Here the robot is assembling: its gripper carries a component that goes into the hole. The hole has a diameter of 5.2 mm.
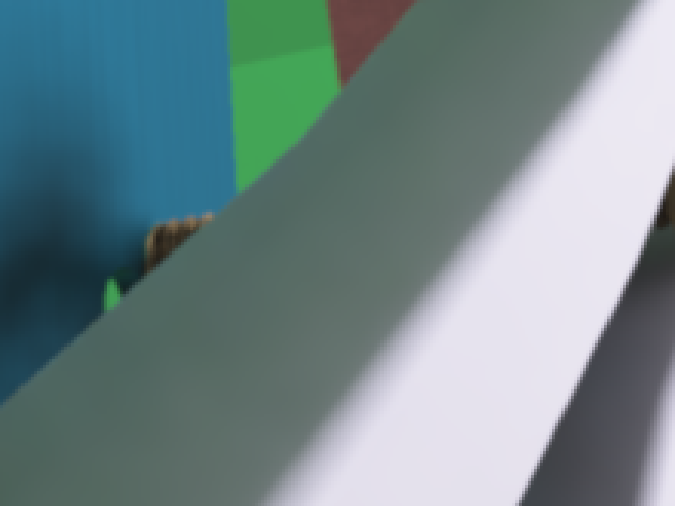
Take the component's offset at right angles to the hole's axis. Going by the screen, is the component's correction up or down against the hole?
The correction is down on the screen.
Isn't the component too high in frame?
Yes
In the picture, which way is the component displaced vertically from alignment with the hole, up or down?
Up
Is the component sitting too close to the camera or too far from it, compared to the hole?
Too far
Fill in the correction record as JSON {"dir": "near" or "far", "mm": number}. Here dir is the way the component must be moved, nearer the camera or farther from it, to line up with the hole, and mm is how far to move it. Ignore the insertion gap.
{"dir": "near", "mm": 4.3}
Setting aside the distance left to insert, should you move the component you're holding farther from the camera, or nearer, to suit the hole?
Nearer
